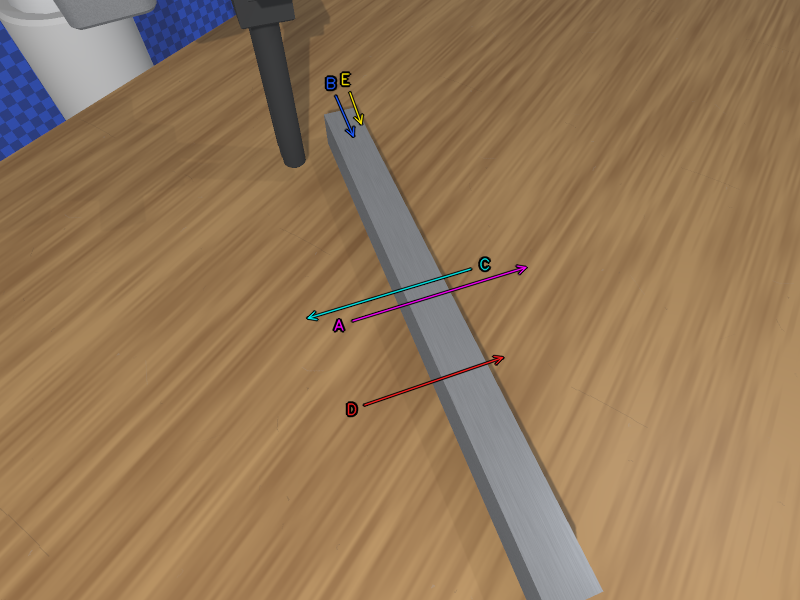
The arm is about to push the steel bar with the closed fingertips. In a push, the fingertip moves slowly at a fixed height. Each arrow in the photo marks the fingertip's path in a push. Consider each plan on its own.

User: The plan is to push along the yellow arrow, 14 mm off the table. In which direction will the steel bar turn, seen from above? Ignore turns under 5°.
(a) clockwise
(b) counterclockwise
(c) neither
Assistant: c

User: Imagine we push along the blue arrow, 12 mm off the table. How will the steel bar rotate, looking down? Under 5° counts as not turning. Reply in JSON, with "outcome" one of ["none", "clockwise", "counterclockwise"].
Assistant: {"outcome": "none"}
